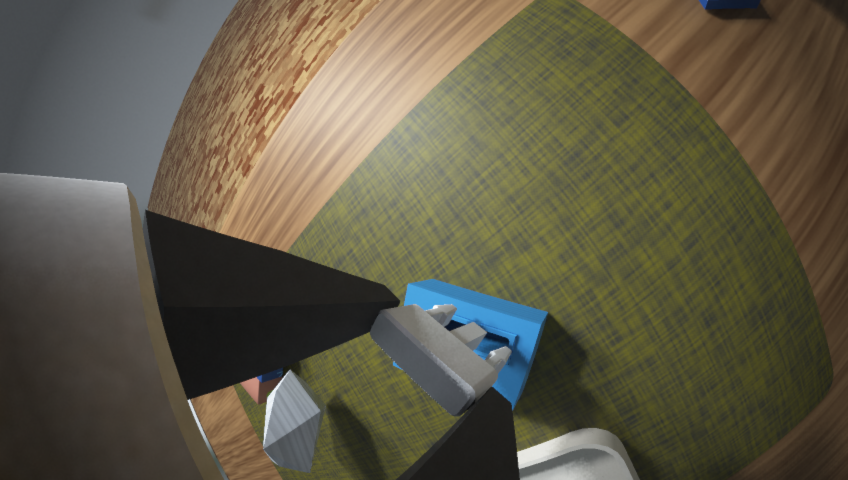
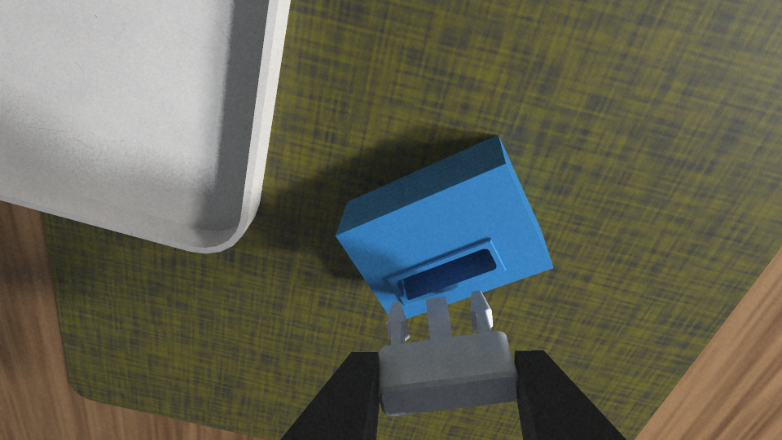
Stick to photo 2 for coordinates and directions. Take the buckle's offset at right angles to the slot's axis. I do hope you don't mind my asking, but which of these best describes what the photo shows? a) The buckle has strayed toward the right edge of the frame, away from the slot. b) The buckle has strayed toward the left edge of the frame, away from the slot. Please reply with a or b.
b
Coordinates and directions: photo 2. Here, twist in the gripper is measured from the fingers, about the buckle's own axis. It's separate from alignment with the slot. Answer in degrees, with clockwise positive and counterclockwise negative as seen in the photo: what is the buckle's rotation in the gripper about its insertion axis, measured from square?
-5.3°
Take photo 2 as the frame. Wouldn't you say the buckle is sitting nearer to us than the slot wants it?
No
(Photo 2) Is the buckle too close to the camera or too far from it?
Too far
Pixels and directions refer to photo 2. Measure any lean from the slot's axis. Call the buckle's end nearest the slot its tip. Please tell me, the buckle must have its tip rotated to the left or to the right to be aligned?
To the right.
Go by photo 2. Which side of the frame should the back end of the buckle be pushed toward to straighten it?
Left
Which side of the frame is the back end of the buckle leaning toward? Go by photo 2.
Right
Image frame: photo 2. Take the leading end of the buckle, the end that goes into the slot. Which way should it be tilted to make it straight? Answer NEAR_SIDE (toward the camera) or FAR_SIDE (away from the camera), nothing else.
NEAR_SIDE
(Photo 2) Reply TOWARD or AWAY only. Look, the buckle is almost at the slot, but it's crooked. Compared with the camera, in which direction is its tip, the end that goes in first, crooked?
AWAY
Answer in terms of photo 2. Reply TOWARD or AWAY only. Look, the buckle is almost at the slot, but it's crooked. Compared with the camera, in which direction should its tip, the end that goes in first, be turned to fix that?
TOWARD
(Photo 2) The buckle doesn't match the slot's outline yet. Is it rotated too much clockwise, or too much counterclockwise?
It's rotated too much clockwise.
